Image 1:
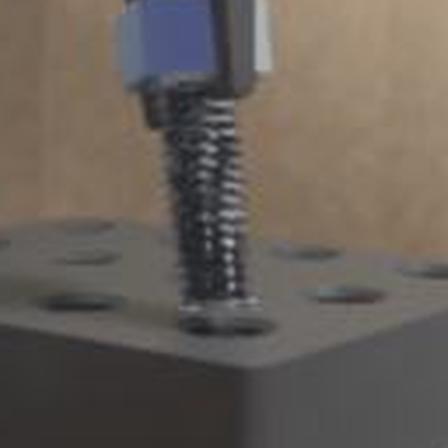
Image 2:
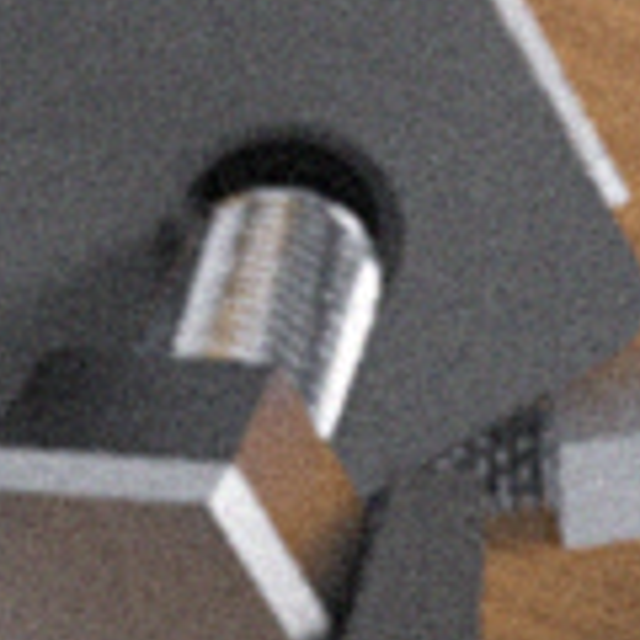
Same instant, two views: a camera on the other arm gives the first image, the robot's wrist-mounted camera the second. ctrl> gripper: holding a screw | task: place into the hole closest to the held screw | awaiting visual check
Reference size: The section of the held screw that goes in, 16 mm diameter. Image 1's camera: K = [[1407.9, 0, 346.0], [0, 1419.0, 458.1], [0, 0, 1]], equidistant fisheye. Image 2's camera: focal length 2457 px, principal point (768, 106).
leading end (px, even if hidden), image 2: (284, 276)
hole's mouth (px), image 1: (225, 325)
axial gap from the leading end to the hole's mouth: 3.4 mm
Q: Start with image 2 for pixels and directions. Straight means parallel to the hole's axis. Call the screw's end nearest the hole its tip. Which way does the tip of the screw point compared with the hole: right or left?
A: Right
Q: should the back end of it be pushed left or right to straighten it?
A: right
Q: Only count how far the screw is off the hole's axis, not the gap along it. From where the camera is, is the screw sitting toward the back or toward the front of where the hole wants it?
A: back
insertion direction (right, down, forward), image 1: [-0.03, 0.95, 0.30]
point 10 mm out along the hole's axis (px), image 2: (286, 285)
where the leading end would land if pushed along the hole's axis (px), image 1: (216, 326)
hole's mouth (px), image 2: (280, 239)
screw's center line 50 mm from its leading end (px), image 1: (191, 42)
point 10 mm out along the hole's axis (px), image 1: (225, 272)
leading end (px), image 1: (216, 308)
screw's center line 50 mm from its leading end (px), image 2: (135, 588)
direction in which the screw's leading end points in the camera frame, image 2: [0.00, -0.32, 0.95]
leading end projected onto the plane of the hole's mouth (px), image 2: (281, 261)
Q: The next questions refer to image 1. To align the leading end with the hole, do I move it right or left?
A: right
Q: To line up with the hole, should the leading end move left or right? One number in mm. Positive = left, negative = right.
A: -1.7
